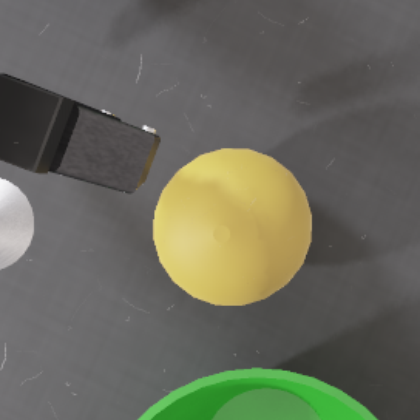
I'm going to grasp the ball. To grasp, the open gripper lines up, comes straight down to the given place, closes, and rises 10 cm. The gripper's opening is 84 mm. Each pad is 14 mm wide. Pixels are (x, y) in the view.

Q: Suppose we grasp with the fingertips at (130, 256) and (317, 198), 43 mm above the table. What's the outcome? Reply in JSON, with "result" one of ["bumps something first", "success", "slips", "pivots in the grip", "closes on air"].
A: {"result": "success"}
